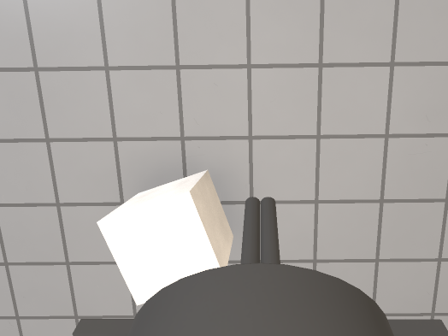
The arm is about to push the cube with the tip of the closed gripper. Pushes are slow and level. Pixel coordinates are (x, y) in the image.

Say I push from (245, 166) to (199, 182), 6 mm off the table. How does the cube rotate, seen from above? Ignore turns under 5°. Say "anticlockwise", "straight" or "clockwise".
anticlockwise
